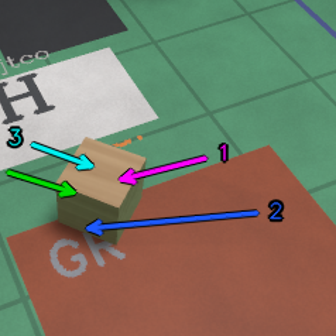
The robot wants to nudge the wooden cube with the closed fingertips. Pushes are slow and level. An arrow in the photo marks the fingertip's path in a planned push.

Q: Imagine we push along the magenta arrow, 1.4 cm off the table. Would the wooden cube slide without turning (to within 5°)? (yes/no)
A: yes
